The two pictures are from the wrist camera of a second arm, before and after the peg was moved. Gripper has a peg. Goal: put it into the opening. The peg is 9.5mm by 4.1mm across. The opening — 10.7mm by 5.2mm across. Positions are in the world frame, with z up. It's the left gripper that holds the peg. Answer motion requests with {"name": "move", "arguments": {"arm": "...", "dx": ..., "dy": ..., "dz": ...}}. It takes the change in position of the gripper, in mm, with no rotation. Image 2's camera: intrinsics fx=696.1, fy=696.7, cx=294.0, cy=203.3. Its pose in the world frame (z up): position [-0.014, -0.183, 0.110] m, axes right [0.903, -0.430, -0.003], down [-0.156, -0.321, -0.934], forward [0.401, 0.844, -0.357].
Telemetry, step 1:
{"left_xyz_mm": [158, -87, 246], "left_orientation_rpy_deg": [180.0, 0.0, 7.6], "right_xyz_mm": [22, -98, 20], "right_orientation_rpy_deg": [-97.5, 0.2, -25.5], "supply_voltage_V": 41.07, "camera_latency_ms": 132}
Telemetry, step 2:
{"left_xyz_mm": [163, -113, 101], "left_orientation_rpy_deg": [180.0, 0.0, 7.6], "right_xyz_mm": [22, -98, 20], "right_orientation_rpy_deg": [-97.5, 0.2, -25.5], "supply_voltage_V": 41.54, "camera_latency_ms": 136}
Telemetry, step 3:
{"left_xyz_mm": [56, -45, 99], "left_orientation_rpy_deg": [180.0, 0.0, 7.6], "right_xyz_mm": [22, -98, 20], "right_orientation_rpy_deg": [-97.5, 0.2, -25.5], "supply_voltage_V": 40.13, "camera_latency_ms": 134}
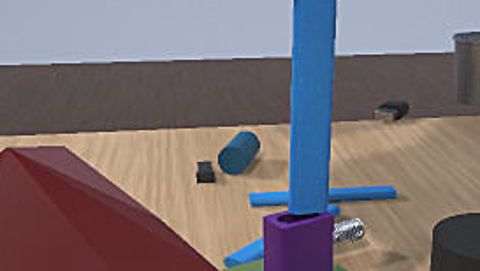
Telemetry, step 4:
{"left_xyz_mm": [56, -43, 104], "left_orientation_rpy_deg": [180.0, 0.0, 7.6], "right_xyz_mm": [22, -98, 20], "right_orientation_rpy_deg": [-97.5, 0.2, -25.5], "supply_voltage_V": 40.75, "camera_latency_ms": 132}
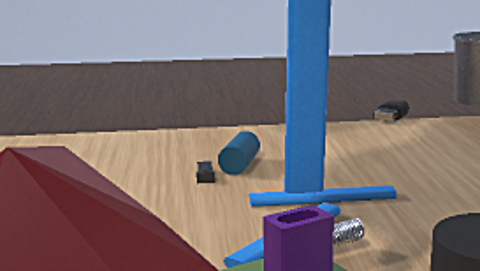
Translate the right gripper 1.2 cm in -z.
{"name": "move", "arguments": {"arm": "right", "dx": 0, "dy": 0, "dz": -12}}
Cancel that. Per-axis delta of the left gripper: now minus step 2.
[-107, 70, 3]
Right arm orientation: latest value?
[-97.5, 0.2, -25.5]
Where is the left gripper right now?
[56, -43, 104]
